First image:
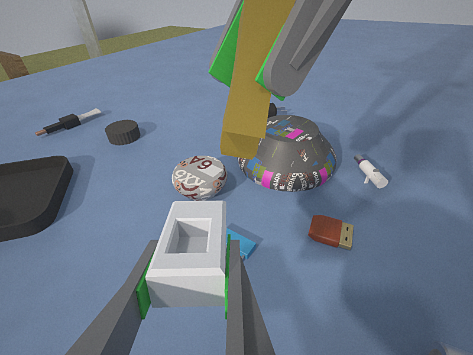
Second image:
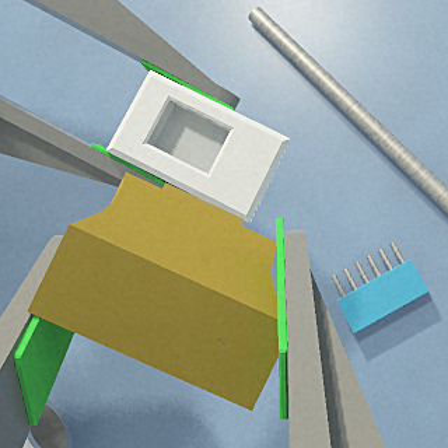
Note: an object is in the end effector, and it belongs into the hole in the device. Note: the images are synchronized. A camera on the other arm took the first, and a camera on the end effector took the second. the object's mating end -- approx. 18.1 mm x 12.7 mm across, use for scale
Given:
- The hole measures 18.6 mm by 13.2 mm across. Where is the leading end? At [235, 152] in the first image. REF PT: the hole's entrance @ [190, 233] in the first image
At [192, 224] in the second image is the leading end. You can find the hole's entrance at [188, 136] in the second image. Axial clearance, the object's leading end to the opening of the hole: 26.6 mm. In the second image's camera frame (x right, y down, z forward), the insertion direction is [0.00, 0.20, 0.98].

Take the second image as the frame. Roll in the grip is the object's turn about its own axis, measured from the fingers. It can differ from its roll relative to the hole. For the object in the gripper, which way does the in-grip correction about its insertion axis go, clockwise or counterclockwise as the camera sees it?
counterclockwise
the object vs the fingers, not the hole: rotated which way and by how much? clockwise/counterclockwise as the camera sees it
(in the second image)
clockwise, 27°
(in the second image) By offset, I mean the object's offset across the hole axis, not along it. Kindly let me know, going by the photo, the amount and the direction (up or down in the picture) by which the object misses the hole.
Down, 22.0 mm
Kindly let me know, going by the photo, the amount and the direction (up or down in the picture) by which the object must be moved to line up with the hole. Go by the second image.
Up, 22.0 mm
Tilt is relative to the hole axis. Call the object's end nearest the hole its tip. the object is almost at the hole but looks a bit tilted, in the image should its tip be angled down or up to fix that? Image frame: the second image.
its tip should be angled down.
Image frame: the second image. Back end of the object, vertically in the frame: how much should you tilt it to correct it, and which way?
13°, up
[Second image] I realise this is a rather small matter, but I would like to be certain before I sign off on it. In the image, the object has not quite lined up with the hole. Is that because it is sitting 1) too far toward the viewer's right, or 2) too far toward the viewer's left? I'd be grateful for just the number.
1
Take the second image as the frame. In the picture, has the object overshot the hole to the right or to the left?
It has overshot to the right.
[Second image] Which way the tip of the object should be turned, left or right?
It should be turned to the right.
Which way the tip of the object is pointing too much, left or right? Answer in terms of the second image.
It points too much to the left.
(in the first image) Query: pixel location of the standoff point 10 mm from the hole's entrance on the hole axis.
[188, 211]
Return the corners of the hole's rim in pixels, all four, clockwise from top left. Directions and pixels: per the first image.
[177, 219], [209, 218], [206, 251], [167, 251]
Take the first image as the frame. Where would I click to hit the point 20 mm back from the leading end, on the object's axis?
[245, 97]
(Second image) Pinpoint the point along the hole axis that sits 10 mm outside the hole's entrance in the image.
[182, 131]
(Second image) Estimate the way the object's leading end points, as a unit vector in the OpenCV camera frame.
[-0.06, -0.04, 1.00]
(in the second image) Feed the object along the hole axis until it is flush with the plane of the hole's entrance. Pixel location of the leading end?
[207, 220]
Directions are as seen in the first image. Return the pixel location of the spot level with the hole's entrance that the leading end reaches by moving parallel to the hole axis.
[235, 210]
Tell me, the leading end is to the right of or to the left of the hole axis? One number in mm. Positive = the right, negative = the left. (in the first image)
18.3
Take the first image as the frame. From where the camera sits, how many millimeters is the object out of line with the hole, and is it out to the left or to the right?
18.3 mm, to the right
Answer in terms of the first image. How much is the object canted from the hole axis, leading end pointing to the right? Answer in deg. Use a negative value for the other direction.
-11
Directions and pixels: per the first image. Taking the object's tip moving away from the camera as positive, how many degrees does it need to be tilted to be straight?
8°
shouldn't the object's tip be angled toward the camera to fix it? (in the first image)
no
